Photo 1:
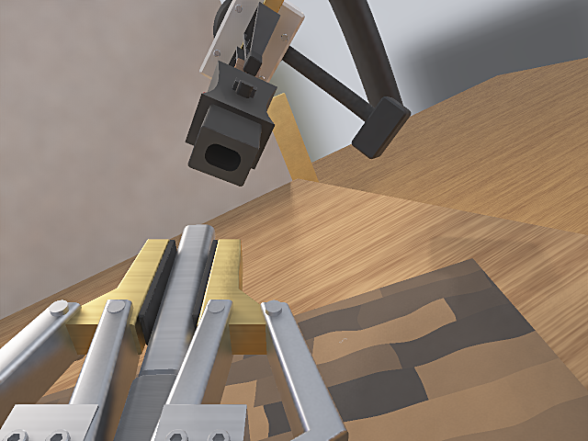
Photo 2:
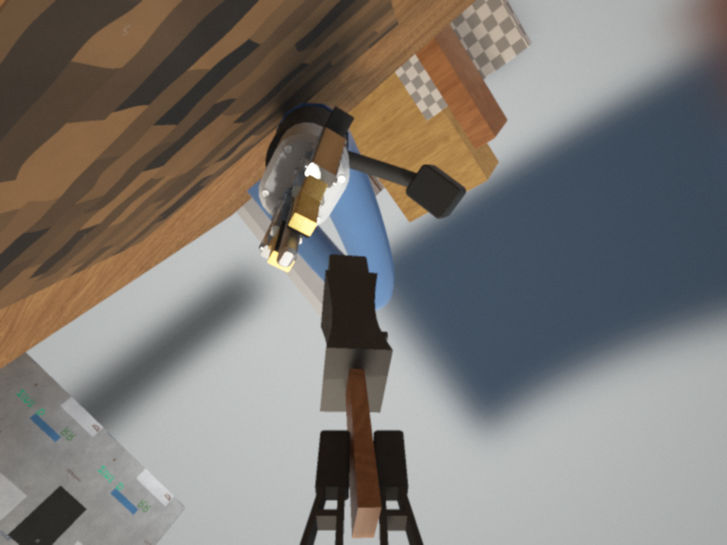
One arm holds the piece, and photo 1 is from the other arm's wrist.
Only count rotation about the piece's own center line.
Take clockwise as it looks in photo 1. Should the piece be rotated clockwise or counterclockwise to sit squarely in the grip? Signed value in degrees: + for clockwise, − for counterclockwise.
6

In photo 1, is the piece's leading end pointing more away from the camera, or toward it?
toward

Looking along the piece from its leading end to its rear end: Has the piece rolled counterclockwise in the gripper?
yes
